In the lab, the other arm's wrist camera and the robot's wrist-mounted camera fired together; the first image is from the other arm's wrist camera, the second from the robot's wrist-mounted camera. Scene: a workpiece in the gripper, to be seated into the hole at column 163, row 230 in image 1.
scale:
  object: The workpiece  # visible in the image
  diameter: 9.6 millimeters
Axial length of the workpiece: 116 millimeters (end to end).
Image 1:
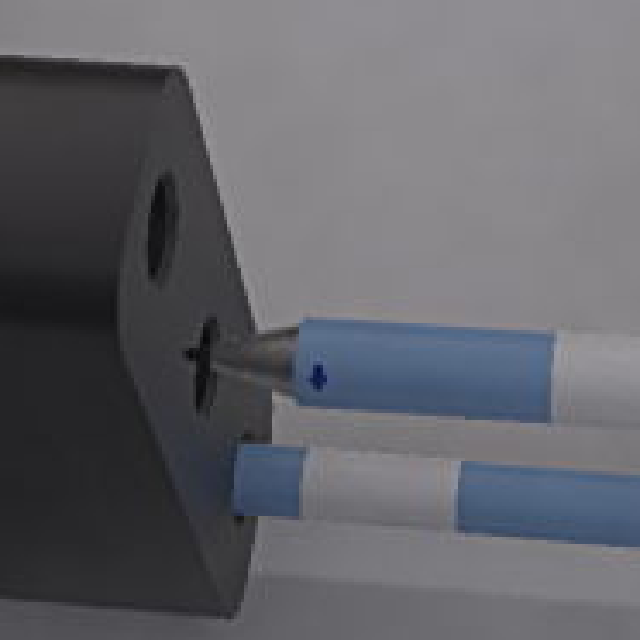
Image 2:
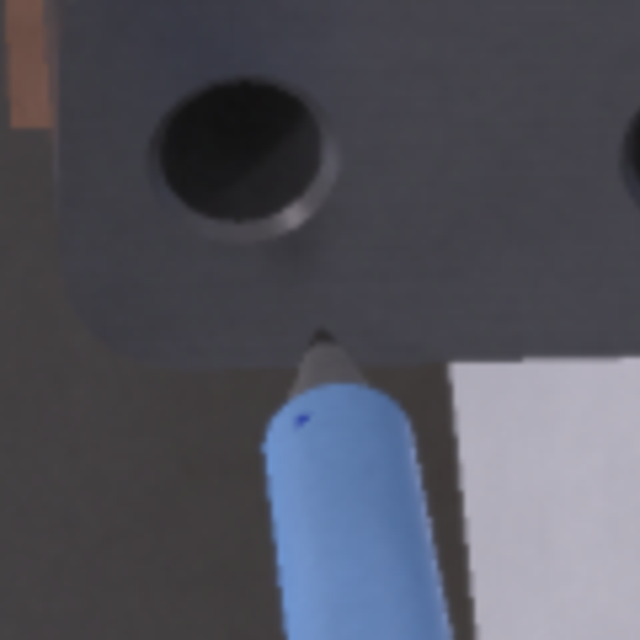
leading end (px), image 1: (184, 353)
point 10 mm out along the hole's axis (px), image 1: (253, 237)
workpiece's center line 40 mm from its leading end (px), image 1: (557, 378)
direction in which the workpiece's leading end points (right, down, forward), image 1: [-0.99, -0.05, 0.12]
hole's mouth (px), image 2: (243, 160)
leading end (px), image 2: (321, 333)
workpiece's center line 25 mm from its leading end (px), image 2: (356, 559)
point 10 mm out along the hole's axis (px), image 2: (257, 238)
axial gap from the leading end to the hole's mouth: 4 mm
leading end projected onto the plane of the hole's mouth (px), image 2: (315, 303)
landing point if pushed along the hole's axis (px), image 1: (149, 351)
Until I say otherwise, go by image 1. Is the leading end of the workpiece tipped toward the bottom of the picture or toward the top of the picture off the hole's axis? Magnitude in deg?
down, 0.7°
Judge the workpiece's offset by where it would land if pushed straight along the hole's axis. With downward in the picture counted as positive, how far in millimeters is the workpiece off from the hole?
+13 mm
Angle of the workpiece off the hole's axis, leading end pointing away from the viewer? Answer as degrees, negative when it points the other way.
1.3
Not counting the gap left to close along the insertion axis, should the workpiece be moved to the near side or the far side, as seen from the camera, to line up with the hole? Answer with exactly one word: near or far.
far
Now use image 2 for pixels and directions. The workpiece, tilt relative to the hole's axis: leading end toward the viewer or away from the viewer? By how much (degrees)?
away, 0.3°
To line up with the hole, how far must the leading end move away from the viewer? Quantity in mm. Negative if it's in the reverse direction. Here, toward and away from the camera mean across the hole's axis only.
-13
